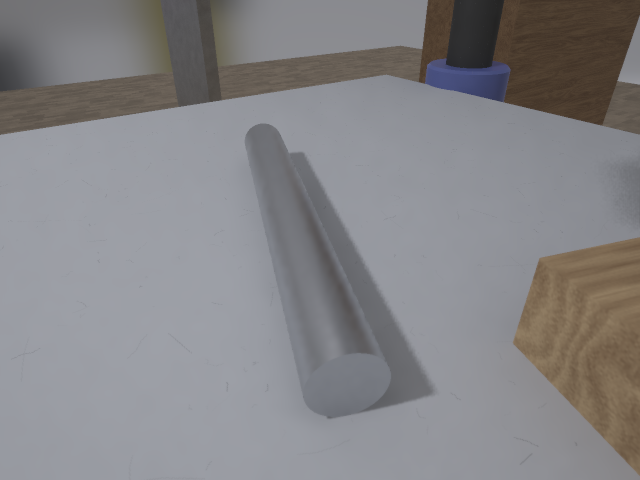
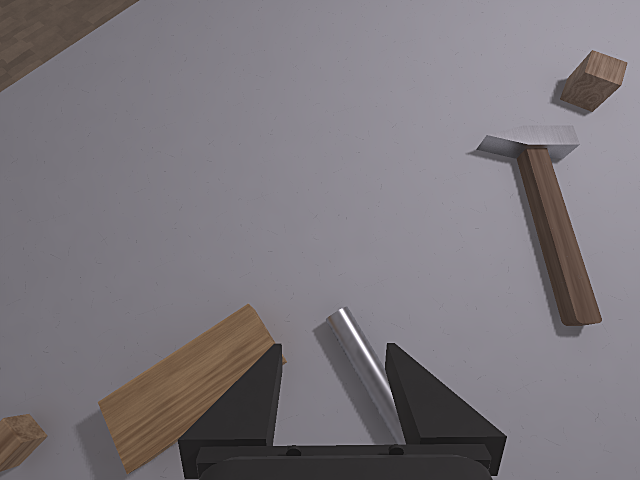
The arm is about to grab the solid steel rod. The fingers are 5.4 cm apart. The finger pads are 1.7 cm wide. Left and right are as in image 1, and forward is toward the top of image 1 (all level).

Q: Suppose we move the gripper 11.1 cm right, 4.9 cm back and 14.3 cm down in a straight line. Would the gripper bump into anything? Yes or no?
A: Yes
